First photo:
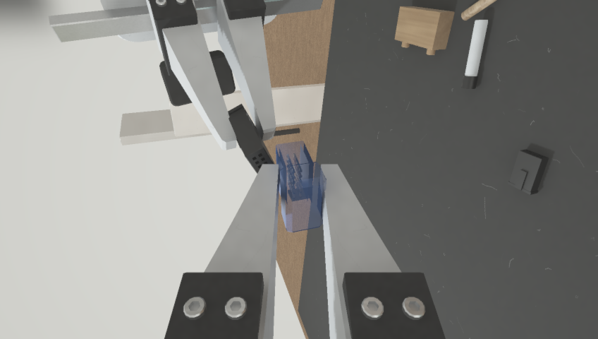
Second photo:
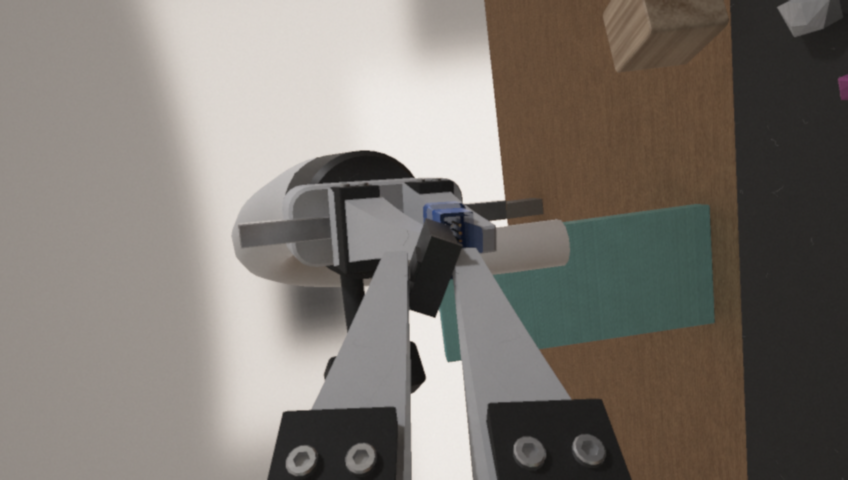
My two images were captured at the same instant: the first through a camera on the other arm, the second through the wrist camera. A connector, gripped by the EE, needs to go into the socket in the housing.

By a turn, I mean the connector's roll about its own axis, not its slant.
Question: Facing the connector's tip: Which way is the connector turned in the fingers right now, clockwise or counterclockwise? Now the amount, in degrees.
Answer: counterclockwise, 22 degrees
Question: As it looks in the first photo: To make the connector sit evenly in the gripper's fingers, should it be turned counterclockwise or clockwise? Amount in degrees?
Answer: clockwise, 22 degrees
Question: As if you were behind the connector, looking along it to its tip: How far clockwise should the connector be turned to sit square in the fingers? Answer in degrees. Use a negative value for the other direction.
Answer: -22
